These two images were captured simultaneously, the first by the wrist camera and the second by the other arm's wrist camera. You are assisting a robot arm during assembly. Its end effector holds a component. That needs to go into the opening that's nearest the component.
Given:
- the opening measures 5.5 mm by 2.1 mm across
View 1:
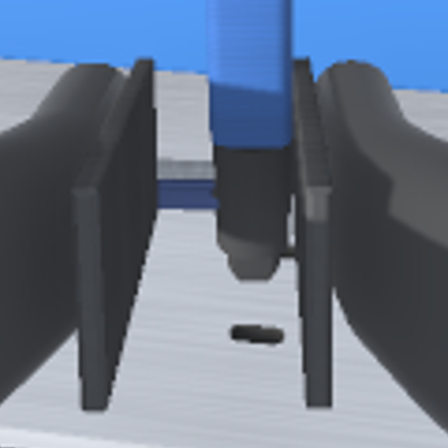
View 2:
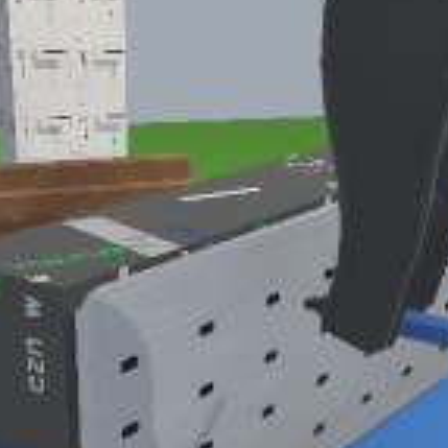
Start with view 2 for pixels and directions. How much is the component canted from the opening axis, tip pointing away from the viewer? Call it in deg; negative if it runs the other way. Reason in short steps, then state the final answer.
If it were straight, the component would be seen about 63° from end-on
It's seen about 63° from end-on
Its rear end leans 63 - 63 = 0°
Answer: 0

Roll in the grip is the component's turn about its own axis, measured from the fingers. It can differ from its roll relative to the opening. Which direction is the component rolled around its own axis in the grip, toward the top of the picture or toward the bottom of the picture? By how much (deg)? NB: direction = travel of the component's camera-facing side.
4° up

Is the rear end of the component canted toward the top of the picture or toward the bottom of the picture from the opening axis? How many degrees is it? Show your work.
Tip at [307, 301]
30 mm back along its center line: [426, 328]
If it were straight, that would be at [426, 328]
The difference has a component of 0.0 px toward the top of the picture
At about 4.68 px/mm, that's 0.0 / 4.68 = 0.0 mm
Its rear end leans asin(0.0 / 30) = 0° that way
Answer: 0°

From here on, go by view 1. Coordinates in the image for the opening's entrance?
[256, 334]

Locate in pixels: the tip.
[253, 277]

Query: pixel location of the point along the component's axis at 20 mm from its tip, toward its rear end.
[251, 114]

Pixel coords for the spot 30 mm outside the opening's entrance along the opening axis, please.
[253, 99]

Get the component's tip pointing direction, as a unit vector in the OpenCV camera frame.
[0.00, 0.88, 0.48]

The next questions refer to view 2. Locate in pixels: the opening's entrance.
[273, 299]

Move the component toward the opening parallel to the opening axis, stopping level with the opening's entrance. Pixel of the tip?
[273, 294]

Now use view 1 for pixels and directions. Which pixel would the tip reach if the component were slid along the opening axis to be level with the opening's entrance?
[254, 342]

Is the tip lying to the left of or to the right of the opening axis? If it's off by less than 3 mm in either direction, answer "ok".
ok

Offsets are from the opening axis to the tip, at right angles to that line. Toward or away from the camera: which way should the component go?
Away from the camera

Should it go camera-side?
No.
